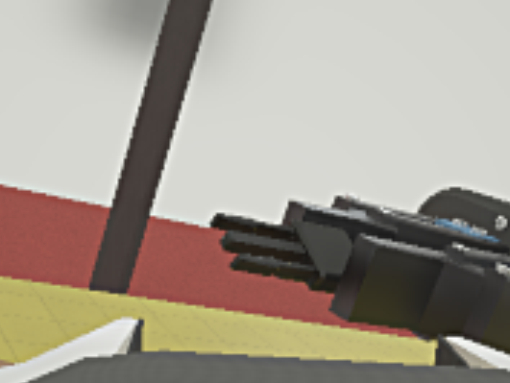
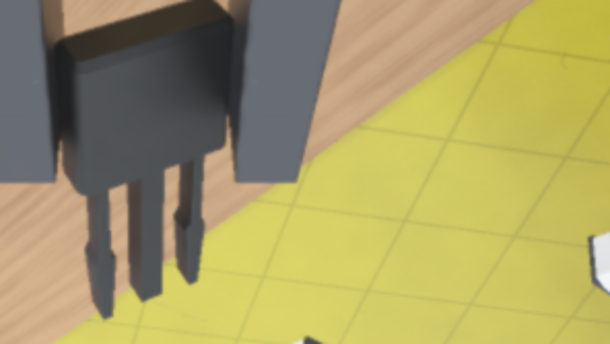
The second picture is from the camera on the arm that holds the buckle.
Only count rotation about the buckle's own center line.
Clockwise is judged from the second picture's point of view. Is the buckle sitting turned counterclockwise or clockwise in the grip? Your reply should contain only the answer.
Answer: counterclockwise

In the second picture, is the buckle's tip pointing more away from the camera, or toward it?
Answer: away

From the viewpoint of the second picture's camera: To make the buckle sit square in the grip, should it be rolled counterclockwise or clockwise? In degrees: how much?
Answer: clockwise, 27°

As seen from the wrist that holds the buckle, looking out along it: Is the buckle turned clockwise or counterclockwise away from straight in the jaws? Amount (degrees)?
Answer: counterclockwise, 27°
